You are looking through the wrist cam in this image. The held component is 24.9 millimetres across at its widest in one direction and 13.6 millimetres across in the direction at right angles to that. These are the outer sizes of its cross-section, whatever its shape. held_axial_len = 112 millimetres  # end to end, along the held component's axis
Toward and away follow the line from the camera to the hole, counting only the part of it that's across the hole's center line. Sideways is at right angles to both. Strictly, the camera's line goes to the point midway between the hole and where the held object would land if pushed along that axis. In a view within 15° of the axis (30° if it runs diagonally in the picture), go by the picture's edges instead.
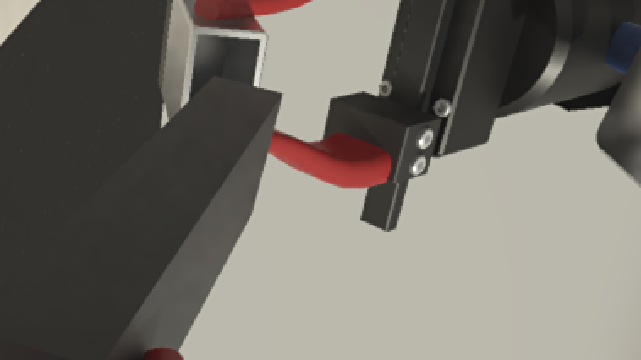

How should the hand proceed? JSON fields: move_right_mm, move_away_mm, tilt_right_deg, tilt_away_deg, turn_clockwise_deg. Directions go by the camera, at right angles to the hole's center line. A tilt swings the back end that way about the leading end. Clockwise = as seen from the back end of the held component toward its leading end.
{"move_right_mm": 1.8, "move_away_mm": 0.0, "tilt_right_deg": 16, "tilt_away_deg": 12, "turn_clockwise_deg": -4}
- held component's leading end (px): (233, 146)
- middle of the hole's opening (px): (220, 93)
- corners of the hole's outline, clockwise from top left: (197, 34), (261, 39), (242, 149), (182, 145)
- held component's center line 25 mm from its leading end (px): (206, 185)
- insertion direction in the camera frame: [-0.03, -0.50, 0.87]
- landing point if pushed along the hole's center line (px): (213, 97)
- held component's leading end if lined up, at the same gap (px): (242, 142)
